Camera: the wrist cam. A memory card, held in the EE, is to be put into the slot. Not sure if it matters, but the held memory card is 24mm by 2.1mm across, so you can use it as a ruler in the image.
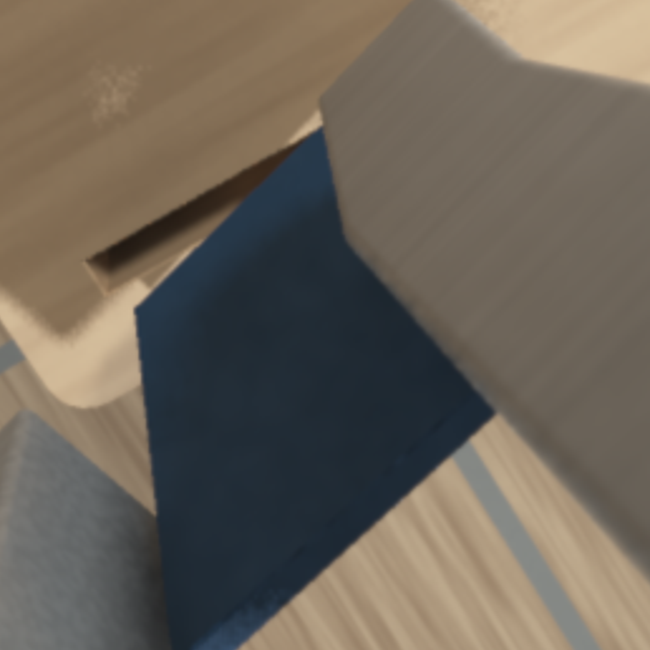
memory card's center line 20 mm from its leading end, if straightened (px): (283, 341)
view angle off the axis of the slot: 24°

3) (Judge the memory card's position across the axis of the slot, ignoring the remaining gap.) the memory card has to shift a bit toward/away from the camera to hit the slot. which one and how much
away, 1 mm

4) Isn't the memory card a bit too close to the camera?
Yes
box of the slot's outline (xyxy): [85, 89, 410, 294]
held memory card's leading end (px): (262, 199)

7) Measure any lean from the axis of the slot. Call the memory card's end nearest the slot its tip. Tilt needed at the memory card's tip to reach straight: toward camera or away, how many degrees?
Away, 9°

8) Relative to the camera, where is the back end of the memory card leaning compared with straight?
Away from the camera
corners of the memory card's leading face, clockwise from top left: (133, 306), (374, 70), (396, 88), (155, 322)
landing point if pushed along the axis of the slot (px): (259, 179)
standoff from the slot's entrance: 3 mm

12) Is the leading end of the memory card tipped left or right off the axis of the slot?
left
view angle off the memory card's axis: 33°

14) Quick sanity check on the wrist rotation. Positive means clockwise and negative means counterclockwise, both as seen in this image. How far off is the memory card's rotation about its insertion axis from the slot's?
-17°
